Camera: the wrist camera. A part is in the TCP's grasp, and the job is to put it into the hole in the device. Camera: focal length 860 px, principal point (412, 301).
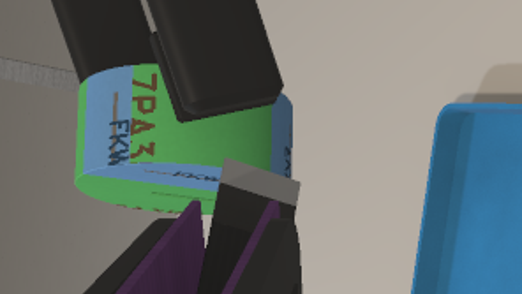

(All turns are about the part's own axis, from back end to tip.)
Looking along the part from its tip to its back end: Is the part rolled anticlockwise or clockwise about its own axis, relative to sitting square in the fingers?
anticlockwise

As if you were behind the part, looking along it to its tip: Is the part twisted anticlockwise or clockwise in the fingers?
clockwise
